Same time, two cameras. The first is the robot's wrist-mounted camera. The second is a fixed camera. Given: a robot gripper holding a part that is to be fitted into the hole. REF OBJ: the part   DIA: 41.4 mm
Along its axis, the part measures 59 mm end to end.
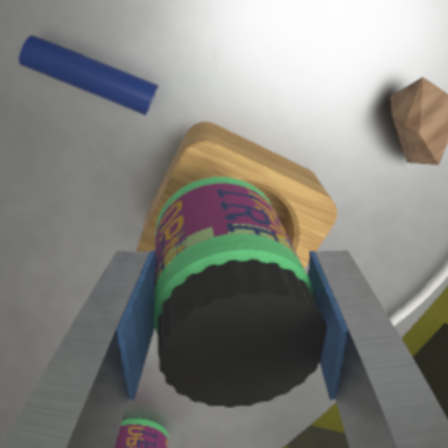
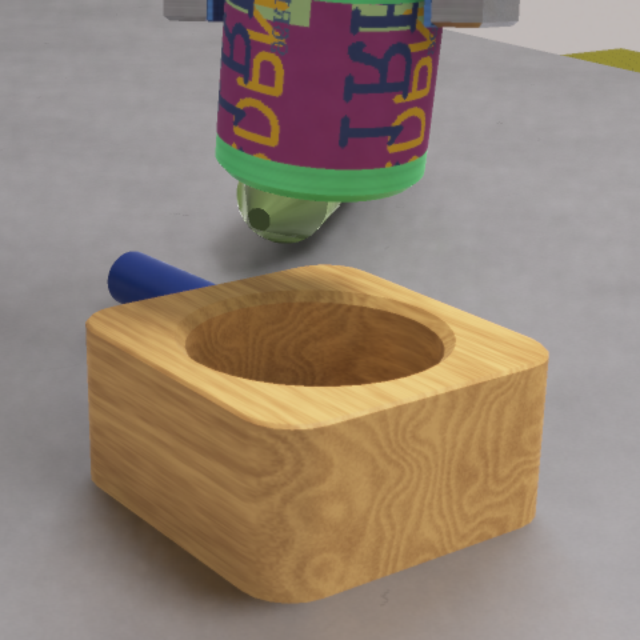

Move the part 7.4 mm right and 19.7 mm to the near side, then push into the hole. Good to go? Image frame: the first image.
No. That move goes the wrong way. Tilt the part's tail end 5.1 degrees left and 2.5 degrees to the near side, pivoting on its leading end. Move the part 7.4 mm right and 19.7 mm to the far side. Then push it straight in.
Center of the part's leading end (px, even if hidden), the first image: (216, 230)
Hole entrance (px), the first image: (237, 239)
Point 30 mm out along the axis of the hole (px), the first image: (242, 280)
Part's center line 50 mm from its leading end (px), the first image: (239, 332)
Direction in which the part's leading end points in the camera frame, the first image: [-0.13, -0.36, 0.92]
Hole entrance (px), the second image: (314, 334)
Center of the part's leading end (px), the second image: (318, 170)
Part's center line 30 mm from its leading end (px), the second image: (333, 18)
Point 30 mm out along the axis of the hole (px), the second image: (318, 181)
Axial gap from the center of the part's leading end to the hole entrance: 26.9 mm
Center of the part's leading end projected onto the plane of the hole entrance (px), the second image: (315, 298)
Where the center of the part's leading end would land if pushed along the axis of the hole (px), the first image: (215, 198)

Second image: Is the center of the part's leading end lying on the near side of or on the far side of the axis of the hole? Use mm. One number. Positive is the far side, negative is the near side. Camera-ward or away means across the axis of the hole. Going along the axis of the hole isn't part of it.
21.1

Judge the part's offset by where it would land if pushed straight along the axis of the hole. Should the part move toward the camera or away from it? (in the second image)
toward
